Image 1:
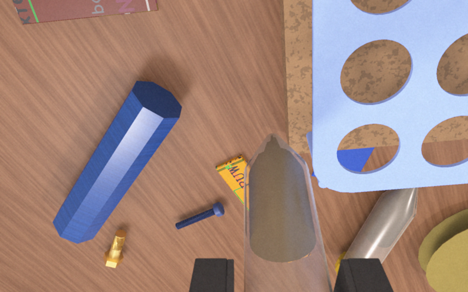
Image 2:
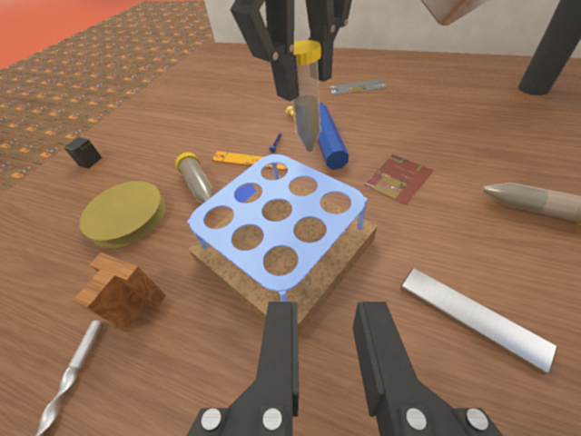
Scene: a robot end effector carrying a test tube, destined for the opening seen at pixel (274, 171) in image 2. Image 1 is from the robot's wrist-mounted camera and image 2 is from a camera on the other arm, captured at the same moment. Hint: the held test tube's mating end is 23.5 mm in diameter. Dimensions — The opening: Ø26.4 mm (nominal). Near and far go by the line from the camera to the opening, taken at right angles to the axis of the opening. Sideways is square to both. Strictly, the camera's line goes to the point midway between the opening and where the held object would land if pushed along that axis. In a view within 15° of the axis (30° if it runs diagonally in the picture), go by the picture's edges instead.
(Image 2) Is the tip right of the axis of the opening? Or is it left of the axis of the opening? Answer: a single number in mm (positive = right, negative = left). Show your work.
Tip at [309, 150], opening at [274, 171]
Gap along the axis ≈ 3.2 mm
Pushed straight in, it lands at [310, 153]
Its miss has a component of 37.5 px right
Scale that way ≈ 1.03 px/mm
Offset = 37.5 / 1.03 = 36.4 mm
Final answer: 36.4
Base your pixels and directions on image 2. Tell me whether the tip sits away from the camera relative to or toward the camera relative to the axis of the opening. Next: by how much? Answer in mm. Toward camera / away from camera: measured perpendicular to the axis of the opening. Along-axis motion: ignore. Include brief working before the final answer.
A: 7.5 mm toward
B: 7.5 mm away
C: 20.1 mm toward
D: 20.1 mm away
Image 2: tip at [309, 150], opening at [274, 171]
Image 1: tip at [272, 139], opening at [368, 150]
Let g be the gap along the axis, d the offset away from image 2's camera, and s the offset to the right in image 2
s ≈ 36.5 mm
In image 2 it looks 13.3 mm out along the axis: 0.76 g + 0.64 d - 0.06 s = 13.3
In image 1 it looks -31.8 mm across the axis (right is positive): -0.93 d - 0.36 s = -31.8
Solving: g = 3.5 mm, d = 20.1 mm
Final answer: D
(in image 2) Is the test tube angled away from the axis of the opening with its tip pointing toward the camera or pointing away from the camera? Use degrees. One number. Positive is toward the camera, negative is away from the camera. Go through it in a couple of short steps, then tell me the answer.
If it were straight, the test tube would be seen about 53° from end-on
It's seen about 55° from end-on
Its tail end leans 55 - 53 = 2° away from the camera, so its tip points toward the camera
Final answer: 2
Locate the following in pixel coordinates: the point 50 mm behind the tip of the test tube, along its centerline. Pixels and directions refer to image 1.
[282, 239]
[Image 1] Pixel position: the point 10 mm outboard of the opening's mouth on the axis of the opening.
[375, 164]
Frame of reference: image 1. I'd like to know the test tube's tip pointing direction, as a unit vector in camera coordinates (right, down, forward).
[0.01, -0.62, 0.78]
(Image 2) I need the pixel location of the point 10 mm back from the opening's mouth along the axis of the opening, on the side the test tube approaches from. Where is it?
[272, 162]
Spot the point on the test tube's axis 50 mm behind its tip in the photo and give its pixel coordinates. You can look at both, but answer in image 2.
[305, 102]
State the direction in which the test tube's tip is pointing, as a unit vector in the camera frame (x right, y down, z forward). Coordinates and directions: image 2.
[0.12, 0.67, 0.73]
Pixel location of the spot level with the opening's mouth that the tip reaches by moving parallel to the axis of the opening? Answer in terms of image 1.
[272, 134]
